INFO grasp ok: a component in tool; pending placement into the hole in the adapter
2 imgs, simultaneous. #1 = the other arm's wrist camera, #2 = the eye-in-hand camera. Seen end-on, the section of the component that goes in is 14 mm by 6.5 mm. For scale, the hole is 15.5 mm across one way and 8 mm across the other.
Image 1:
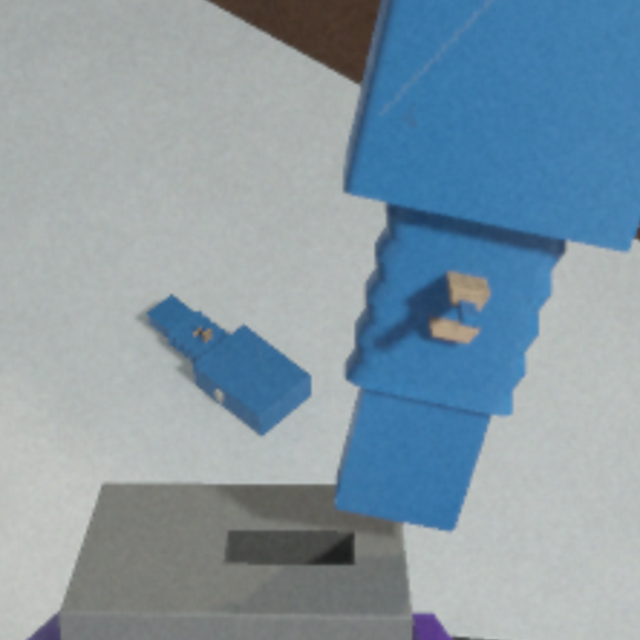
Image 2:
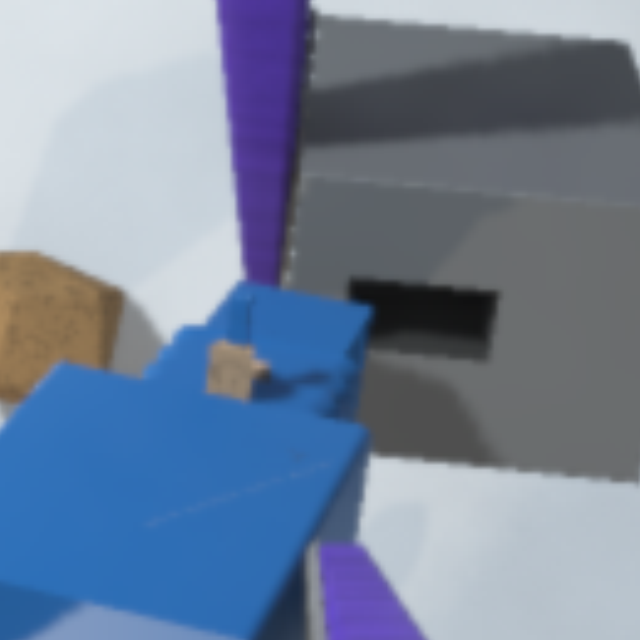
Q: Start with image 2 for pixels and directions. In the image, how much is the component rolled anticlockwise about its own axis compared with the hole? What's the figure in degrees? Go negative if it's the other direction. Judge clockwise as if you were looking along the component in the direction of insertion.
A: -1
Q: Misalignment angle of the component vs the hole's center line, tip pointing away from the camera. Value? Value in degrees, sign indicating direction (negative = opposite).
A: 1
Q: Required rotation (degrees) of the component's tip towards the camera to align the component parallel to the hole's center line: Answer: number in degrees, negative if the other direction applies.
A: 1
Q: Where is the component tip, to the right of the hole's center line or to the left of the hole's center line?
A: left
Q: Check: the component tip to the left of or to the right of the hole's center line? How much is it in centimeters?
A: 1.19 cm left
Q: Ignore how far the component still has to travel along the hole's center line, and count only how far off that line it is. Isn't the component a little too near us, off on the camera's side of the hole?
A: Yes
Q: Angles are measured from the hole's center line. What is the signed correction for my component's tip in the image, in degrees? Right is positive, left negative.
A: -12°
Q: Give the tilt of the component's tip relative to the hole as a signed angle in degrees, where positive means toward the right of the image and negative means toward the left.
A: +12°
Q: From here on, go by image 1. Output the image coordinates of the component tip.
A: x=393, y=507
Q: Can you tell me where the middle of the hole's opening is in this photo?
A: x=290, y=547
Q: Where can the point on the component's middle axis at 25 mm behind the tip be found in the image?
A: x=451, y=306
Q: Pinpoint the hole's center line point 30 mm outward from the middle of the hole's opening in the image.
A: x=289, y=308
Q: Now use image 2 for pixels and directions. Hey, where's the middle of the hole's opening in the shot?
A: x=419, y=319
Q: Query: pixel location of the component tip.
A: x=302, y=322
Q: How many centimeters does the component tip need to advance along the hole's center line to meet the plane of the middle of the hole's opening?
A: 0.61 cm
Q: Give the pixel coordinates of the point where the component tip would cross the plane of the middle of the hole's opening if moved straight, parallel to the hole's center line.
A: x=304, y=299
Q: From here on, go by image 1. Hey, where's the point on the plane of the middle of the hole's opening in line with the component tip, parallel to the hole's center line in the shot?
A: x=391, y=552
